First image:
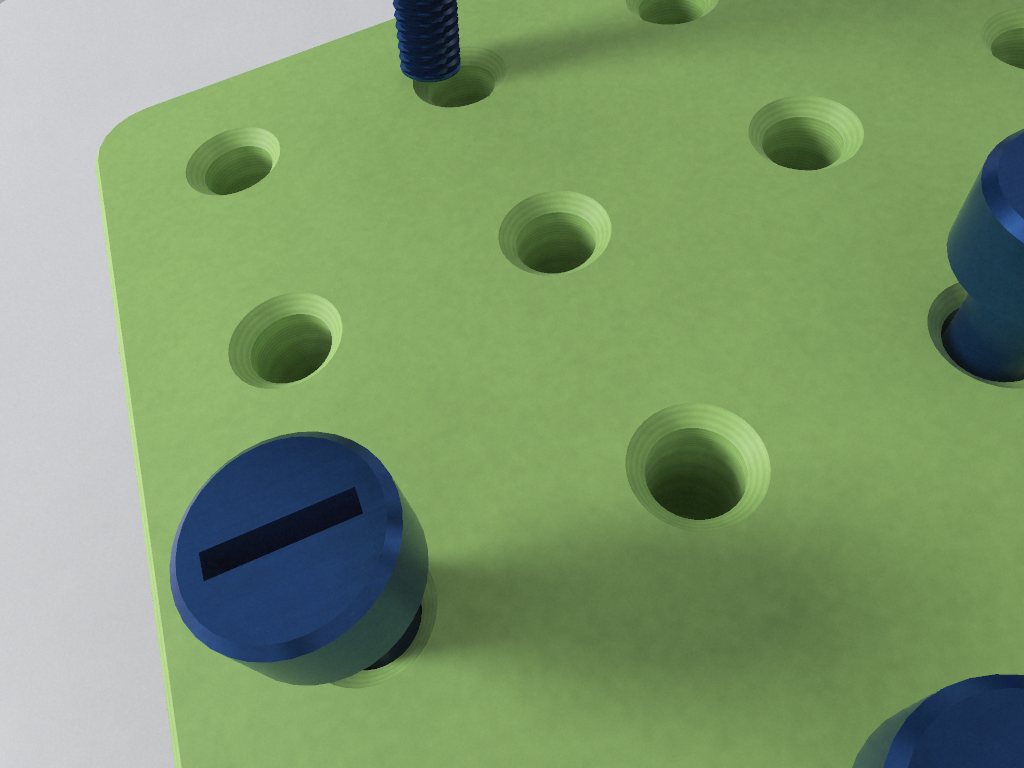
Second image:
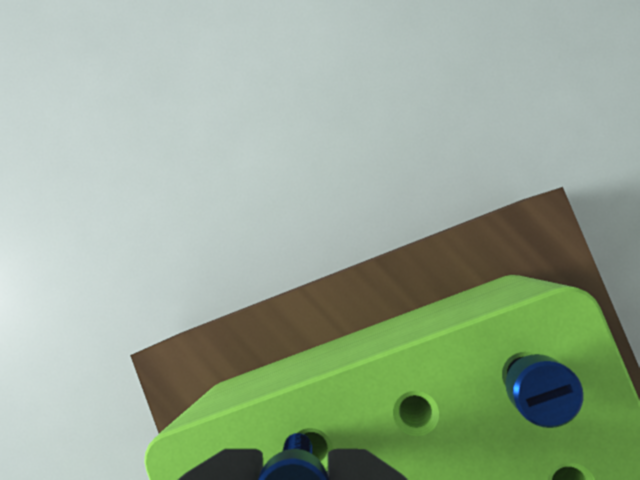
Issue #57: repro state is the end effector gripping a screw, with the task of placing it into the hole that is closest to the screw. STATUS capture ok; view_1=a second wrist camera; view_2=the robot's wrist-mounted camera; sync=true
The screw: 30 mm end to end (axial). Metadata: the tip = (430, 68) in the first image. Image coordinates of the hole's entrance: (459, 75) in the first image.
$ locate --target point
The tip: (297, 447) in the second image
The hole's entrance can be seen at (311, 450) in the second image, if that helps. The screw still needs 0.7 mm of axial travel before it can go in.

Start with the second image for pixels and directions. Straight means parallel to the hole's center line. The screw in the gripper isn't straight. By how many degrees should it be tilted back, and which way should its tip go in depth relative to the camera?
10.5°, tip toward the camera

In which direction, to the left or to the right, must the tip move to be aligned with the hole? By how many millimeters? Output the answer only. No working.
right, 2.8 mm

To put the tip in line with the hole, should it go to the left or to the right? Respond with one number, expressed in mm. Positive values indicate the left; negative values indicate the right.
-2.8
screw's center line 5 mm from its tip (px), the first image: (426, 15)
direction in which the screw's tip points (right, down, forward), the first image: [0.00, 0.65, 0.76]
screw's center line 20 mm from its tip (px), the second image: (294, 478)
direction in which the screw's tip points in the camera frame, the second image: [-0.01, 0.16, 0.99]
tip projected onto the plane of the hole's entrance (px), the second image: (298, 445)
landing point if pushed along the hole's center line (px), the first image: (432, 74)

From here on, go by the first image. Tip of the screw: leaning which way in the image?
Left

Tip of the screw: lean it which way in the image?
Right
